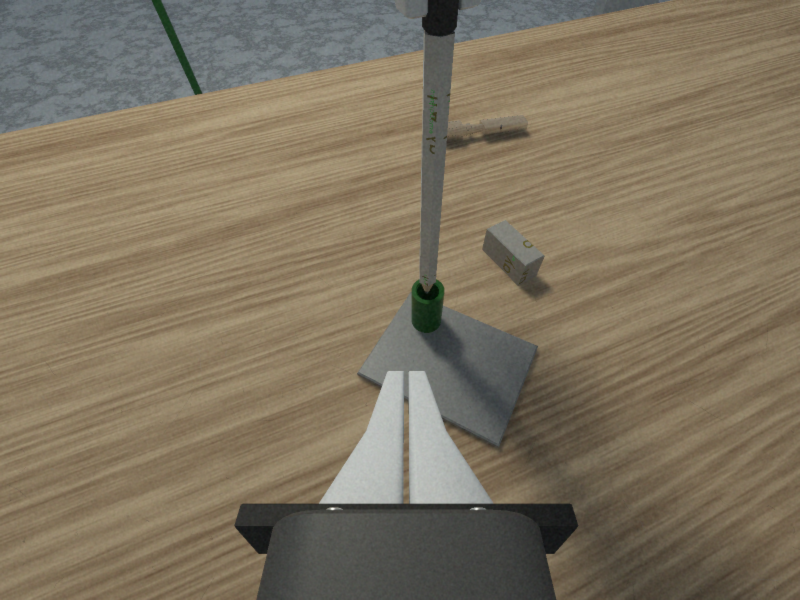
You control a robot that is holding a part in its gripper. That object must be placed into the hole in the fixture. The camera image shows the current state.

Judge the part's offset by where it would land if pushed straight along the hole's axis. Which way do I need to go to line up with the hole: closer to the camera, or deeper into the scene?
Deeper into the scene.
